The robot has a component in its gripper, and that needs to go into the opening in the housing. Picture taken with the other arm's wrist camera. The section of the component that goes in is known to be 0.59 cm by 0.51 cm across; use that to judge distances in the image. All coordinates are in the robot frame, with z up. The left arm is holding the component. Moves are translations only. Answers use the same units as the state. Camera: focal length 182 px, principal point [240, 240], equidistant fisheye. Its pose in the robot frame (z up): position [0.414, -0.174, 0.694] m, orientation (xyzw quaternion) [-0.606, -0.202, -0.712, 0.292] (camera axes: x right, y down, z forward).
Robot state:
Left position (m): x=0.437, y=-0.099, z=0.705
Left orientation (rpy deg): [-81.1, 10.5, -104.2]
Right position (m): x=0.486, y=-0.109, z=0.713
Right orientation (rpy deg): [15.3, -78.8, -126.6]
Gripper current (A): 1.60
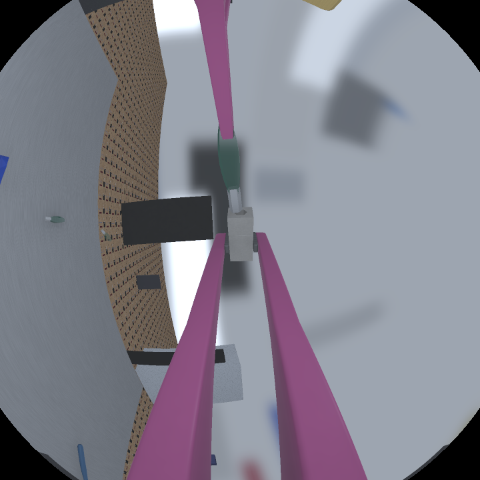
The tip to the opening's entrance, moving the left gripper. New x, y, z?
x=0.437, y=-0.101, z=0.707
